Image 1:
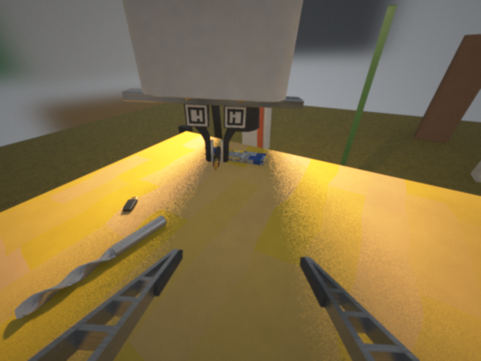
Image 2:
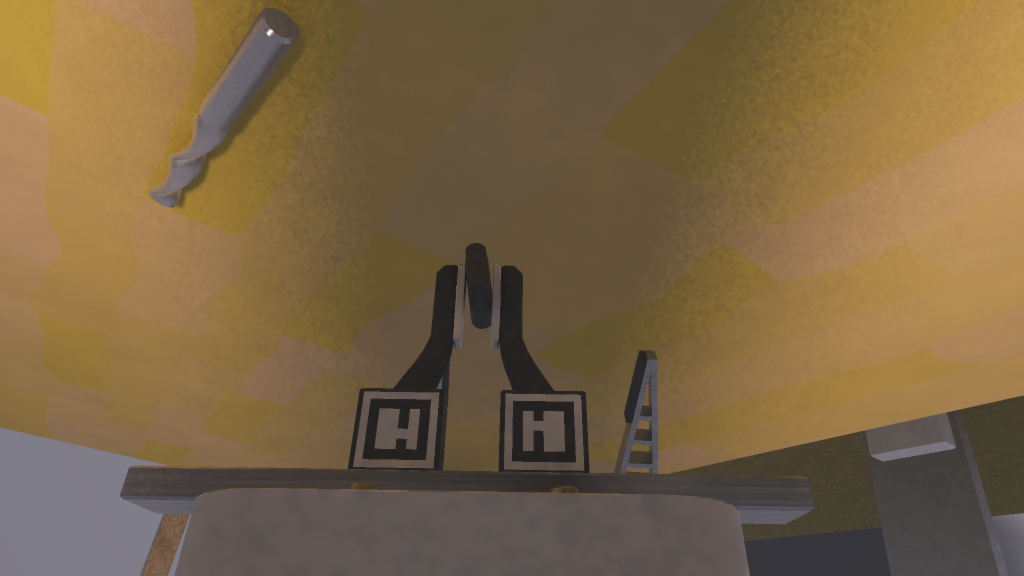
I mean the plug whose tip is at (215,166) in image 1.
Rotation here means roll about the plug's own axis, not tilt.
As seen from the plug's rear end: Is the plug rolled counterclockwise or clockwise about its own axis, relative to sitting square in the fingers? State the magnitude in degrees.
8° counterclockwise
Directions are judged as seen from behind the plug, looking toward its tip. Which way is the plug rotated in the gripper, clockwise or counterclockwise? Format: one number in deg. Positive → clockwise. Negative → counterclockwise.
-8
